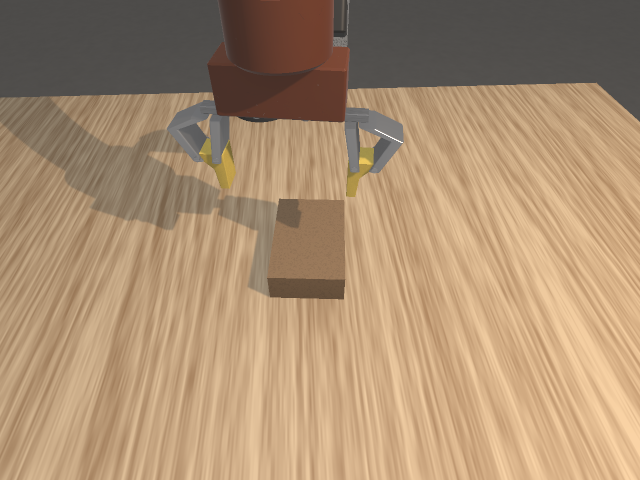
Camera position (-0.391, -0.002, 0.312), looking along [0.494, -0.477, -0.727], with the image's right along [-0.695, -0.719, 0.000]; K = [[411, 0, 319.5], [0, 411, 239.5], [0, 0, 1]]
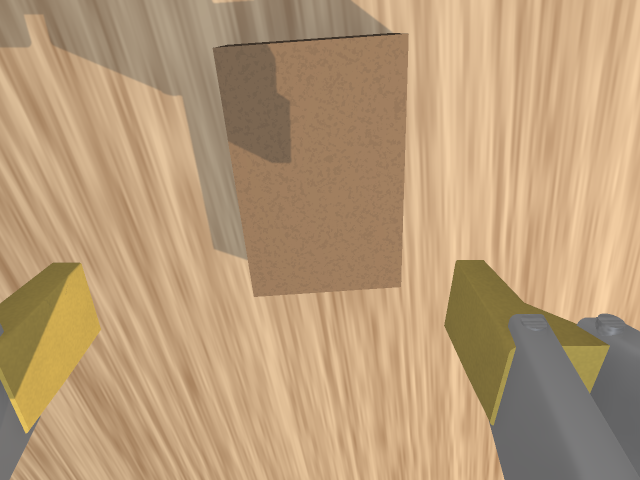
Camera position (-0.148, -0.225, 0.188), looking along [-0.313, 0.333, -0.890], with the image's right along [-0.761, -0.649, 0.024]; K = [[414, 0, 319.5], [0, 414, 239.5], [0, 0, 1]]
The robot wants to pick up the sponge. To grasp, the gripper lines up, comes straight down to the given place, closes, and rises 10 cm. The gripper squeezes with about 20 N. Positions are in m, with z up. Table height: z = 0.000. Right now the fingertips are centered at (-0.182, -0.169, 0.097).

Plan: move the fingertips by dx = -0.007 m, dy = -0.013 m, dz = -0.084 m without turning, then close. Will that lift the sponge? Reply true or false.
true
